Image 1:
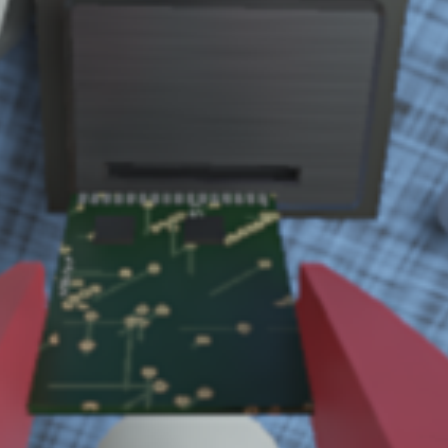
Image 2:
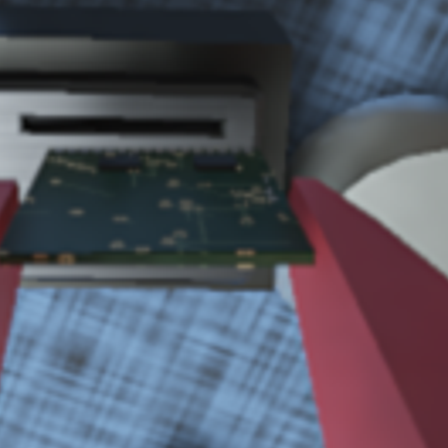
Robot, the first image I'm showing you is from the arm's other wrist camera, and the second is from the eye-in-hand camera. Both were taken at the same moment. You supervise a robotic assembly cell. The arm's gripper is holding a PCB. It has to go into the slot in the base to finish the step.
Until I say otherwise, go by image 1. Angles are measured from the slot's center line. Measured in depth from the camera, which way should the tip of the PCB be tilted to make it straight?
Away from the camera

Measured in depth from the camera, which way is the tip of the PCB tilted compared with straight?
Toward the camera

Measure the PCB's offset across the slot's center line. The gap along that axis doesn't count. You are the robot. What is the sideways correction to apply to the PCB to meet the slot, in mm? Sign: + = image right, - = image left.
+5 mm

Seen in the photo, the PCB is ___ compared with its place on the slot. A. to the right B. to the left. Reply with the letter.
B
